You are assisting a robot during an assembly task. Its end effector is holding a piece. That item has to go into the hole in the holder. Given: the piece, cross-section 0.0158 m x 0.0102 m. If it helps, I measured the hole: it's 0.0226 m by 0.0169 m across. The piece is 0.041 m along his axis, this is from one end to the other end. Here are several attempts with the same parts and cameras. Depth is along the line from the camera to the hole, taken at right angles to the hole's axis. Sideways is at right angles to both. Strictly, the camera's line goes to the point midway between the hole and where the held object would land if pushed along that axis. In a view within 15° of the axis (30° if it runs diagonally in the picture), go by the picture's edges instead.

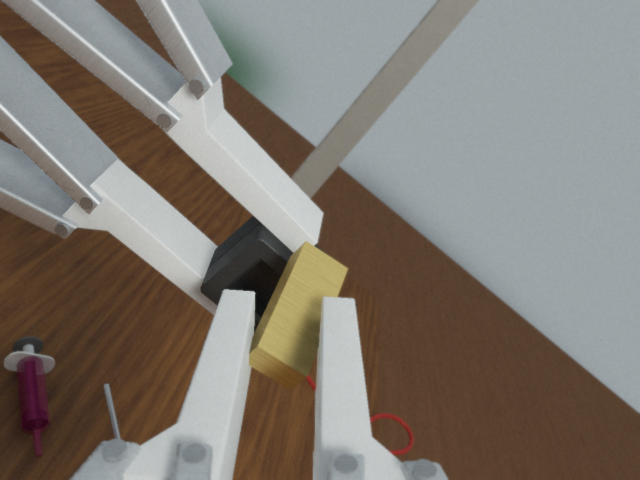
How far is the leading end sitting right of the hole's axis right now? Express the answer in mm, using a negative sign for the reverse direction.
14.5
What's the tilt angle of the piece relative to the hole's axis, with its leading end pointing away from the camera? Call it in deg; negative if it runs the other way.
-16
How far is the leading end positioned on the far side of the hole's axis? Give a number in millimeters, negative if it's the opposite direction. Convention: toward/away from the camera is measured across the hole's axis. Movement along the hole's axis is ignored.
-21.6
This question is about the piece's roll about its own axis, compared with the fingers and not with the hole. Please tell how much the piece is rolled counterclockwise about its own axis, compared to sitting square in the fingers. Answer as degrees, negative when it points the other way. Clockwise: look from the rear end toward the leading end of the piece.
-27

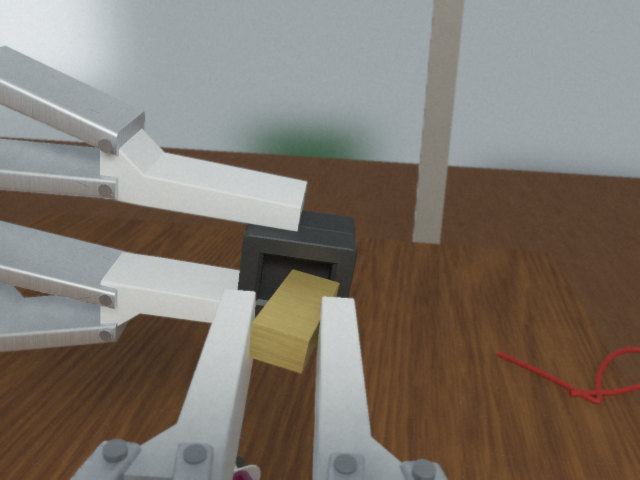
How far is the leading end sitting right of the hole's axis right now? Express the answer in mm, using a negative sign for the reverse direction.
6.0
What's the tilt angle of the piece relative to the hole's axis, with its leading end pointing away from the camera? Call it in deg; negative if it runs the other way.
8
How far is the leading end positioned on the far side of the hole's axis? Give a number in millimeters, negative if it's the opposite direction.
0.3
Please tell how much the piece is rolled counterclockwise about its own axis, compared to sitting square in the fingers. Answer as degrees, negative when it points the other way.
-8

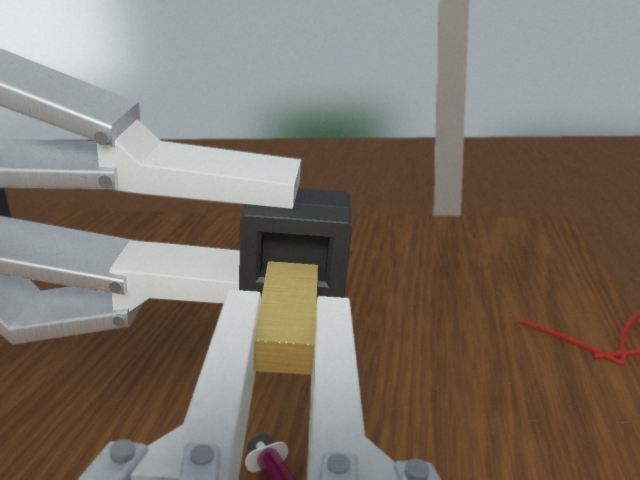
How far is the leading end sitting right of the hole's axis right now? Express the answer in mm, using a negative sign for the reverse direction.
0.0
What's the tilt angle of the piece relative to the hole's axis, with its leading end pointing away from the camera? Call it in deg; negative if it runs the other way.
0
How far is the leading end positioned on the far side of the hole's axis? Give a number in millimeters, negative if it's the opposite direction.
0.0
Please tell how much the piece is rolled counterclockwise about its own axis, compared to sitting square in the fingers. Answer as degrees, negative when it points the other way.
0

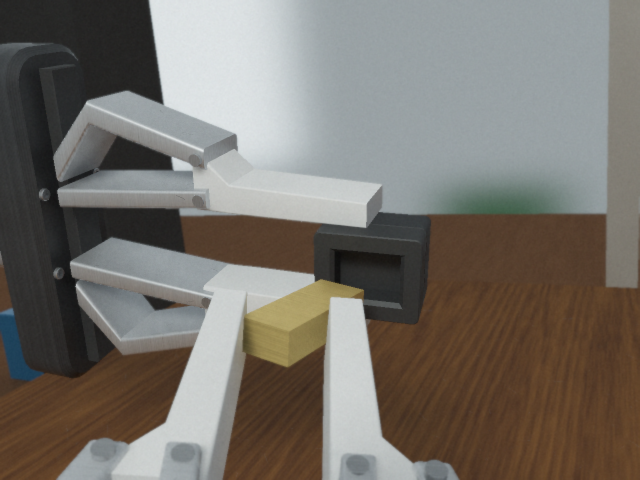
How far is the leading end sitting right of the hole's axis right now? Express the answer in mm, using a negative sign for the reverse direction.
-4.2
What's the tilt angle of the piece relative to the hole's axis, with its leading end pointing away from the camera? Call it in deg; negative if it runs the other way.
0
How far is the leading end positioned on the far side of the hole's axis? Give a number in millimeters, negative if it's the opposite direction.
3.0
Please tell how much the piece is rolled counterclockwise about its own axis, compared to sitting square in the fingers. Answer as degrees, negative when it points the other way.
2

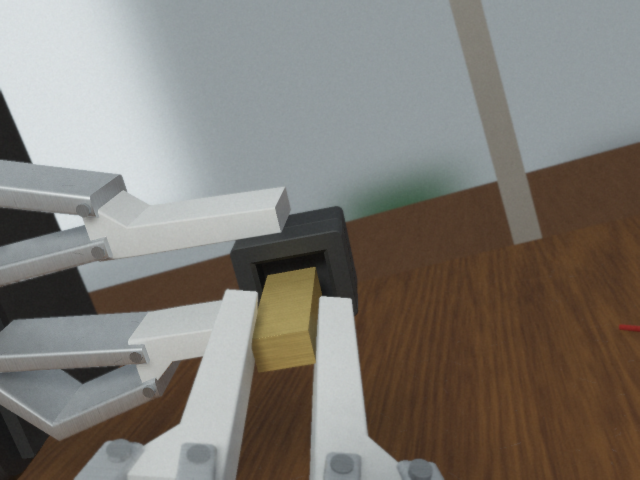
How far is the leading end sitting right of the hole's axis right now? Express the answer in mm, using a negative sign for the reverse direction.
0.1
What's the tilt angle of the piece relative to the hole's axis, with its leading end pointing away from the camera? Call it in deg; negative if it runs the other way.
0
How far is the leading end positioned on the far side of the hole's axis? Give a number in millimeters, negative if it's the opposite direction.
0.4
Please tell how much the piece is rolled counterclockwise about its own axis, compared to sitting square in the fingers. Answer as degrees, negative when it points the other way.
16

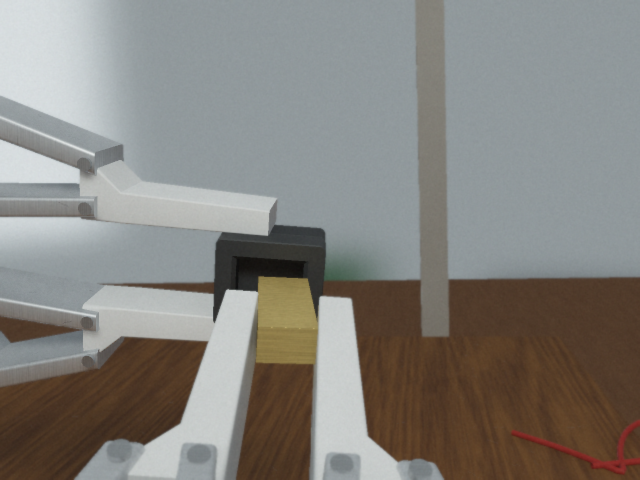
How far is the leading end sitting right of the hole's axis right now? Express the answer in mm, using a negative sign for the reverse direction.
4.8
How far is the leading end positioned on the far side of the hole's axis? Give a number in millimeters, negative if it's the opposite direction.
-1.5
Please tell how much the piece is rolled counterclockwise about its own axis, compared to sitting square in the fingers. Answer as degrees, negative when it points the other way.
0

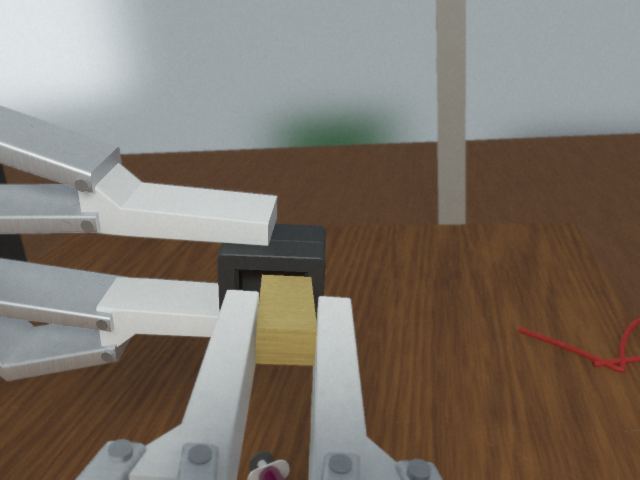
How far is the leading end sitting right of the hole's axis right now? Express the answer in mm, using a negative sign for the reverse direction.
4.7
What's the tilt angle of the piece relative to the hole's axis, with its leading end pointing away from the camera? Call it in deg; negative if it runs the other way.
11
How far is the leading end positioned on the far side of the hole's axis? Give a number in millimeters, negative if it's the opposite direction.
-9.9
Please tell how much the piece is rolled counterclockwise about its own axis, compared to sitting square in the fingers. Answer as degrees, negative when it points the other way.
0

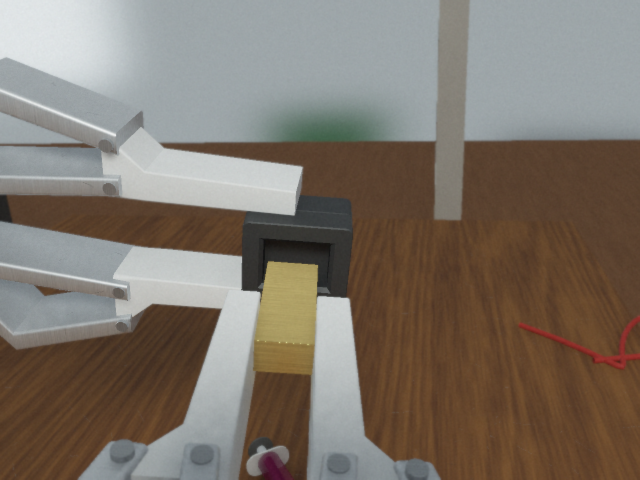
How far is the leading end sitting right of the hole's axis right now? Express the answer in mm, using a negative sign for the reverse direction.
-0.8
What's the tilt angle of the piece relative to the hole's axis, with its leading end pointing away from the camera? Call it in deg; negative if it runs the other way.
0
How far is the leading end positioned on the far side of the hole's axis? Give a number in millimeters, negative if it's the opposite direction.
-2.9
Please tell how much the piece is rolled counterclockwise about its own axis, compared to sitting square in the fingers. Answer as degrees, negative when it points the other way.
0
